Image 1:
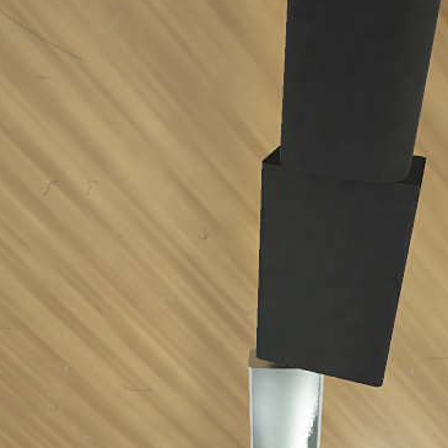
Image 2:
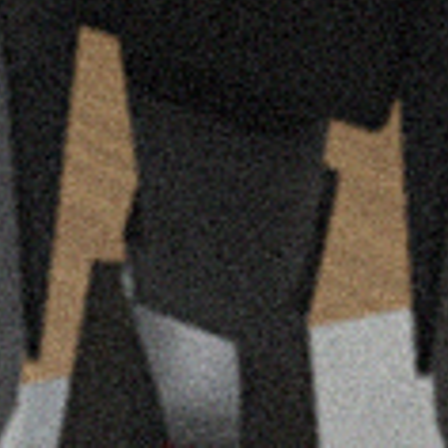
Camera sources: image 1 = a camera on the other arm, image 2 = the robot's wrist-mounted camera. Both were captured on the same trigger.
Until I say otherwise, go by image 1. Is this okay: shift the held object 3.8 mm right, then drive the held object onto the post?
No. That move goes the wrong way. Tilt the held object's tail end 2 degrees left and 2 degrees away from the camera, pivoting on its leading end. Twist it 16 degrees counterclockwise, as seen from its tail end. Move the held object 3.8 mm left. Then push it straight on.

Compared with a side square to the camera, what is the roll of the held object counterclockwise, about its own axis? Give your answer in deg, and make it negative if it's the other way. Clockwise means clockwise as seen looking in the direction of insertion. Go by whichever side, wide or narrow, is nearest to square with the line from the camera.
-9
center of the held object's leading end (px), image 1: (325, 350)
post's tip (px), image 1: (286, 358)
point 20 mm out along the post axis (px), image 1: (289, 165)
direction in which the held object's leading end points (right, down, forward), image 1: [-0.05, 0.87, 0.49]
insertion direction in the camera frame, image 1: [-0.01, 0.89, 0.46]
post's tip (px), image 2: (178, 264)
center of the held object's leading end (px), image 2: (230, 271)
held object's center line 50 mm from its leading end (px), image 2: (236, 53)
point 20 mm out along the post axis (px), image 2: (160, 179)
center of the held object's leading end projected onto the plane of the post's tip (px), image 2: (231, 277)
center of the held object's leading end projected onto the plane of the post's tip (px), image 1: (324, 363)

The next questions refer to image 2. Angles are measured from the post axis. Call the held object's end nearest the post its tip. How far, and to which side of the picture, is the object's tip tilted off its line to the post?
2° to the left

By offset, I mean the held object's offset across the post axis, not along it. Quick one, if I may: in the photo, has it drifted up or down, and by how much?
Down, 0.8 mm

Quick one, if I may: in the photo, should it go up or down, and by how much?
Up, 0.8 mm
